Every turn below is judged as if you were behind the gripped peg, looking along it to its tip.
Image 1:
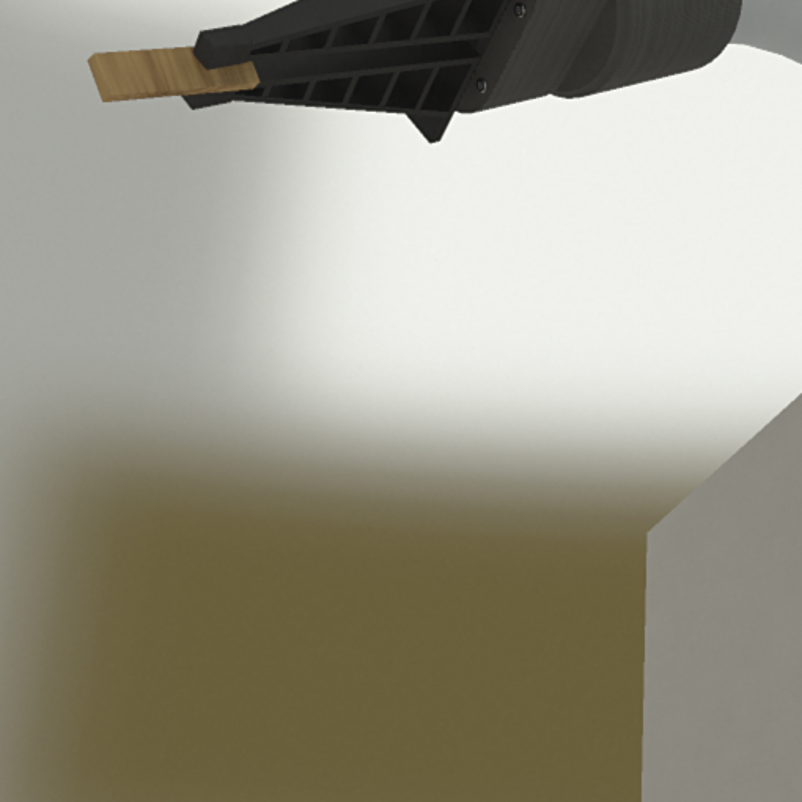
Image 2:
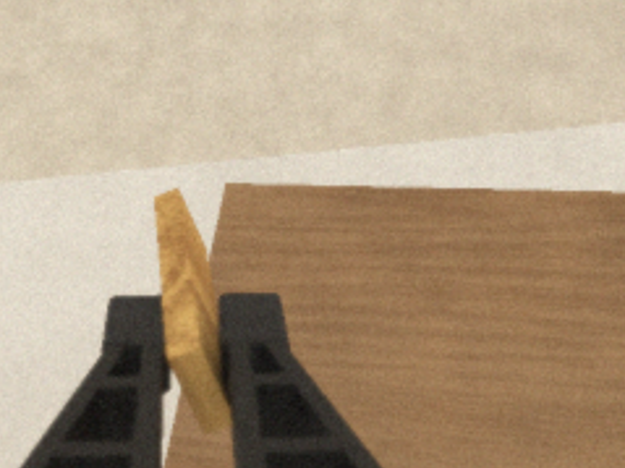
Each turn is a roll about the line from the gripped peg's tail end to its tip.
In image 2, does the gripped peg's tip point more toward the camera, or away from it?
Away
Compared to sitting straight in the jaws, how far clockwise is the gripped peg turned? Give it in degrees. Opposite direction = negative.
-21.3
